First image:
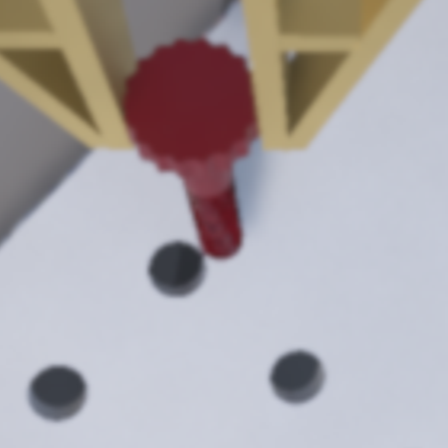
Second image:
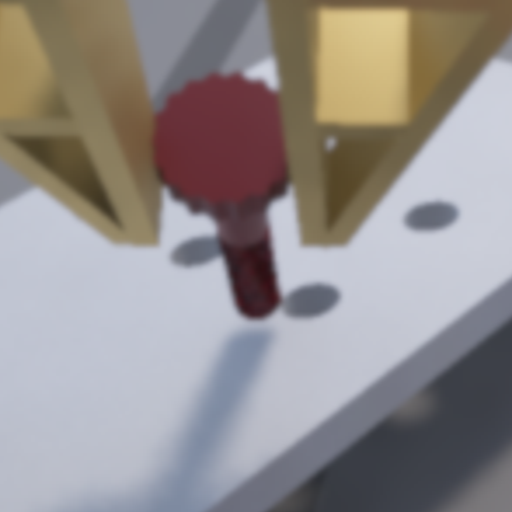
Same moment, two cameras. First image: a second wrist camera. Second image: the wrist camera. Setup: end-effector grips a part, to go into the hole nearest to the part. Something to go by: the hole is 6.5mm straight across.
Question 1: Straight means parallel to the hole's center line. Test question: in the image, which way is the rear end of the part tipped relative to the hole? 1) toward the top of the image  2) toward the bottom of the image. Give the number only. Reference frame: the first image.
1

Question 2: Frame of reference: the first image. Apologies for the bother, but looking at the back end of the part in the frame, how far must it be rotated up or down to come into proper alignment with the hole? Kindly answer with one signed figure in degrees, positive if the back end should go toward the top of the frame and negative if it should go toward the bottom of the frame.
-33°

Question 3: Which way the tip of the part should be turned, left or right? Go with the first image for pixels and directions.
It should be turned to the left.

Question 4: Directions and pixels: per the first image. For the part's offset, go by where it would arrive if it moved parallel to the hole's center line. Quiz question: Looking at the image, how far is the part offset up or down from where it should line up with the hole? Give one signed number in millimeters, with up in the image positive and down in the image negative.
+3.9 mm

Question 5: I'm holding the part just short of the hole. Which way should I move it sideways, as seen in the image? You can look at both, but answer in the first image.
Left.

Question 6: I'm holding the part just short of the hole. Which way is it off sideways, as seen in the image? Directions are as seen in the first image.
Right.

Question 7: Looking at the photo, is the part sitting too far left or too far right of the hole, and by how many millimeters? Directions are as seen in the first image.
Too far right, 4.5 mm
